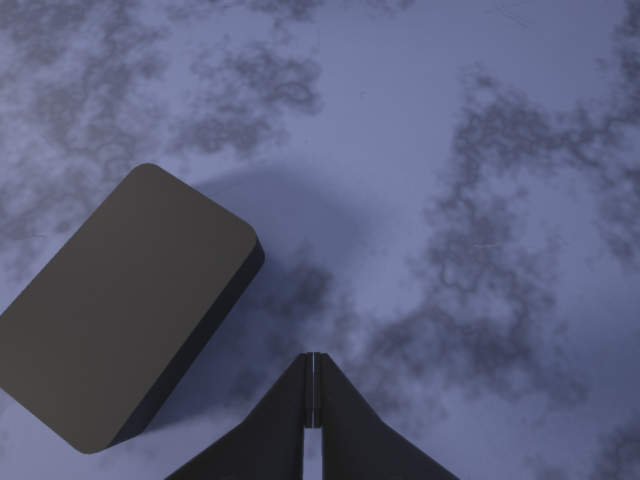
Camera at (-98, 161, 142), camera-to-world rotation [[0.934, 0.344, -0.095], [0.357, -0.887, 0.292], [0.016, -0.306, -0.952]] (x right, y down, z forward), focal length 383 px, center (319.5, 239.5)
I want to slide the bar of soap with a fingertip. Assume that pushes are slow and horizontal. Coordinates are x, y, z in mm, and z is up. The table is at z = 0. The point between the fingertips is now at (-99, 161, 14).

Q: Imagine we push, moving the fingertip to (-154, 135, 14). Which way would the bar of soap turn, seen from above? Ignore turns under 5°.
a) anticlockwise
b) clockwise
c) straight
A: b

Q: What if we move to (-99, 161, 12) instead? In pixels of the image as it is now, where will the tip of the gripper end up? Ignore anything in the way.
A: (313, 361)

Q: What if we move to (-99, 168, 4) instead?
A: (320, 343)

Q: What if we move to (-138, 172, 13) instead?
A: (216, 287)

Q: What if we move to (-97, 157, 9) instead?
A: (312, 377)
